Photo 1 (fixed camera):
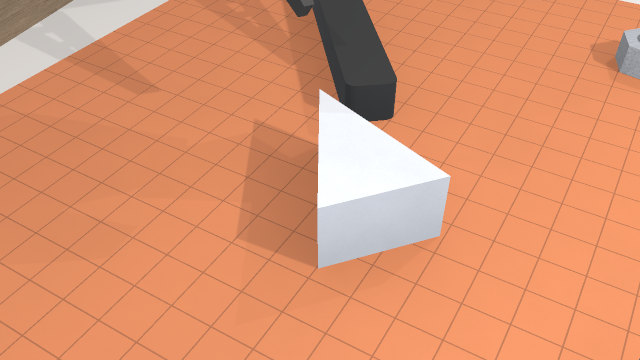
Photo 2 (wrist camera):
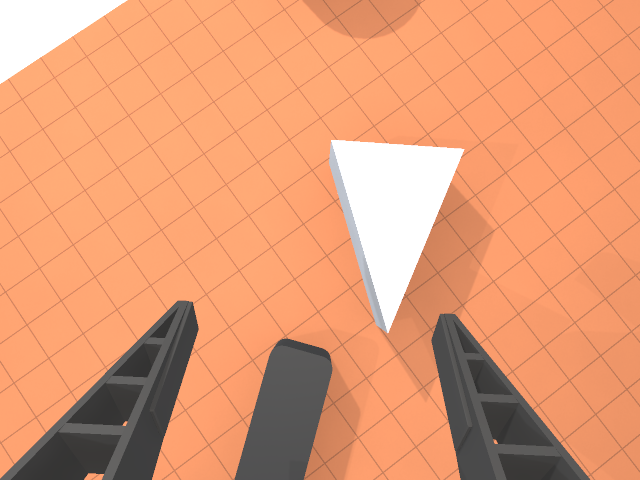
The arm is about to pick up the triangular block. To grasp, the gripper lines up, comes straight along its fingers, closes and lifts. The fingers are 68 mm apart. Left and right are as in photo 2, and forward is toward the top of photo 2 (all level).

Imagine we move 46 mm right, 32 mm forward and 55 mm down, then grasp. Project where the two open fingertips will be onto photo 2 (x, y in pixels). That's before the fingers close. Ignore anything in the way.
(344, 228) and (504, 236)

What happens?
It's held firmly, and lifts cleanly.
